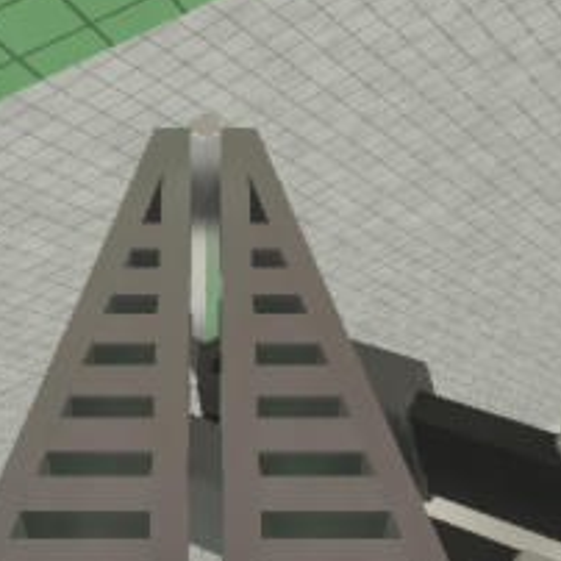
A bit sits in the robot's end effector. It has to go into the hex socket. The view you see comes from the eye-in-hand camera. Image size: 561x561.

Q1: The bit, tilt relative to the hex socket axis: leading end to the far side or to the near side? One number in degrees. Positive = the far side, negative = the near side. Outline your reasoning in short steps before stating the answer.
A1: If it were straight, the bit would be seen about 37° from end-on
It's seen about 29° from end-on
Its tail end leans 37 - 29 = 8° to the near side, so its leading end points to the far side
So: 8

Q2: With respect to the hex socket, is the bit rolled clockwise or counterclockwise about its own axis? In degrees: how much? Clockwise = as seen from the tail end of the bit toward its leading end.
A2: Unclear from this view: somewhere between 17° clockwise and 10° counterclockwise. I'd look again from closer, or from another side.

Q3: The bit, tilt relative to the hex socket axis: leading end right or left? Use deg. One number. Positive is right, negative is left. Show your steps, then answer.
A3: Leading end at (205, 330)
30 mm back along its center line: (205, 193)
If it were straight, that would be at (177, 169)
The difference has a component of 23.7 px right
At about 8.94 px/mm, that's 23.7 / 8.94 = 2.7 mm
Its tail end leans asin(2.7 / 30) = 5° that way, so its leading end points left
So: -5

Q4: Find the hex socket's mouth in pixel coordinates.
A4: (225, 363)

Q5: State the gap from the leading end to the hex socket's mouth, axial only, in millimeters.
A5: 9.1 mm

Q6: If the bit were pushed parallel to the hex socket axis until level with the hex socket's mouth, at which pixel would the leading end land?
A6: (212, 371)

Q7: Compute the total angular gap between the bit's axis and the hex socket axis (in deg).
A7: 9°
